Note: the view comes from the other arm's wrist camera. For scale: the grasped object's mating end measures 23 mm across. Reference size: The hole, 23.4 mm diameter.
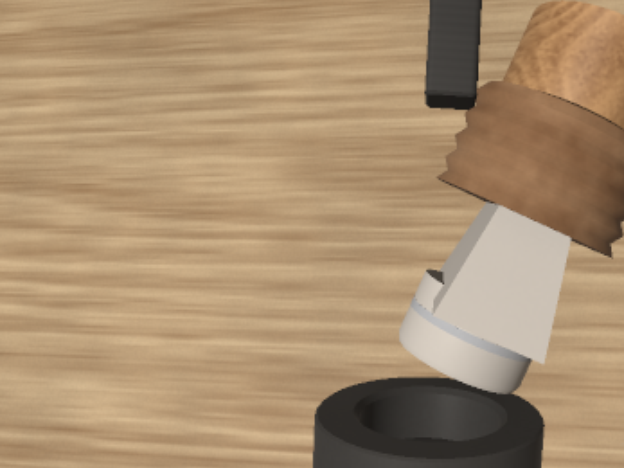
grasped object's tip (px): (457, 362)
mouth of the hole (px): (431, 410)
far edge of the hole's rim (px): (433, 388)
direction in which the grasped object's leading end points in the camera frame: [-0.41, 0.91, 0.07]
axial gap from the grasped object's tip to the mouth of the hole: 7 mm
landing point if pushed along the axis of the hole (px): (454, 400)

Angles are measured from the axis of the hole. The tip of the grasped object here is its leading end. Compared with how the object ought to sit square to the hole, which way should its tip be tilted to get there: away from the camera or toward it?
Away from the camera

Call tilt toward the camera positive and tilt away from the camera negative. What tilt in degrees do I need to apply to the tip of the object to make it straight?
-2°

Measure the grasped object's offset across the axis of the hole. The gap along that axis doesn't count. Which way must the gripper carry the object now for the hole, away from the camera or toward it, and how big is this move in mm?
Toward the camera, 5 mm.

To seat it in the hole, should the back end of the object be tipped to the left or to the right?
left

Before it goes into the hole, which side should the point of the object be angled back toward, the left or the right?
It should be angled back toward the right.

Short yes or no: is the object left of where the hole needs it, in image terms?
No
